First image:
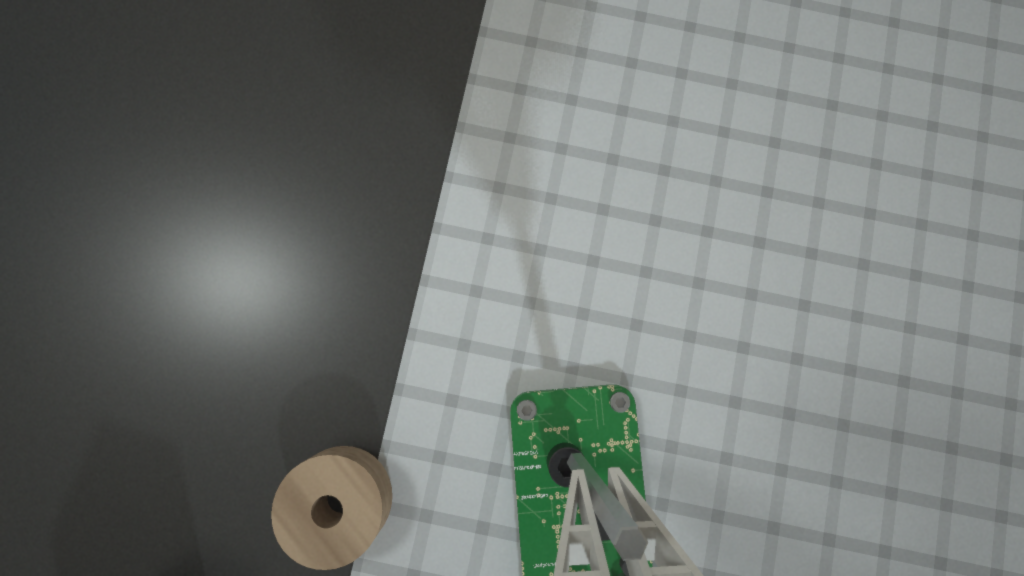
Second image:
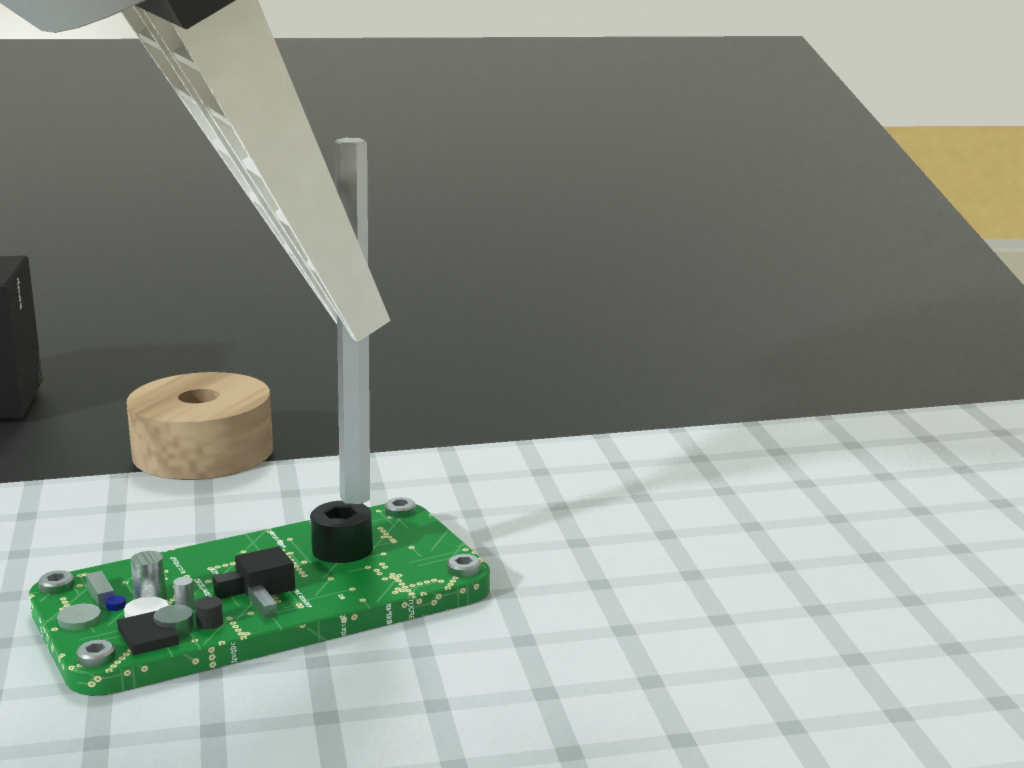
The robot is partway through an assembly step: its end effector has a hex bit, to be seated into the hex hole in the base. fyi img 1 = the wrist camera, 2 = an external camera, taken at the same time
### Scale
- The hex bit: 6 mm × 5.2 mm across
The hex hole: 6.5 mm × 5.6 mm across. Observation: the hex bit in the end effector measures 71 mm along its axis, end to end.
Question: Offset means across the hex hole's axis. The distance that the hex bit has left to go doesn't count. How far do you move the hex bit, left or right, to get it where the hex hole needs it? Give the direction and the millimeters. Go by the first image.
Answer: 2.2 mm left
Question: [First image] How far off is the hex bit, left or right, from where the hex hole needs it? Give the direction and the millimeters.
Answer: 2.2 mm right
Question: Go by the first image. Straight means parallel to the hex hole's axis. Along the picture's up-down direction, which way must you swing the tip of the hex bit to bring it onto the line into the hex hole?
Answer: Upward
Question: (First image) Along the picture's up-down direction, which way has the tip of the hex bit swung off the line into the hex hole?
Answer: Downward
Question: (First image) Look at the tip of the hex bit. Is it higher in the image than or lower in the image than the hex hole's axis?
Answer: higher
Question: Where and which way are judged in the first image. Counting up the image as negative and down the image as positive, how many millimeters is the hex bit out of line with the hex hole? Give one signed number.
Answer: -2.4 mm
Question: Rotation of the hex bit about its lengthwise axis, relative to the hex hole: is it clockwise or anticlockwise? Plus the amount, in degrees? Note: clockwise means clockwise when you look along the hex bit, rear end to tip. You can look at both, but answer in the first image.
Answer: 2° clockwise
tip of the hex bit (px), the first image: (576, 461)
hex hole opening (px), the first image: (568, 467)
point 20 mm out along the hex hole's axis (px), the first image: (576, 485)
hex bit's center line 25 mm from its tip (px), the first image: (589, 480)
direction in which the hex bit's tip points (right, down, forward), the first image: [-0.02, 0.16, 0.99]
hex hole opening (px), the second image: (340, 512)
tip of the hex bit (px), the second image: (355, 500)
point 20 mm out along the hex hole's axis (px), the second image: (336, 418)
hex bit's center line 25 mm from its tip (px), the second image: (353, 380)
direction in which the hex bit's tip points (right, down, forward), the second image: [-0.02, 0.94, 0.33]
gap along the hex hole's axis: 3.1 mm
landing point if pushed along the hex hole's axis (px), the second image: (355, 514)
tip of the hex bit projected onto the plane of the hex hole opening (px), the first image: (575, 459)
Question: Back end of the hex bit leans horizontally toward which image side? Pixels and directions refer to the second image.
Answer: Right
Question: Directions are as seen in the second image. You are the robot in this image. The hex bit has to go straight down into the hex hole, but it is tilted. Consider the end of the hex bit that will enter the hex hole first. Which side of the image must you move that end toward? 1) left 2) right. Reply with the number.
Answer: 2
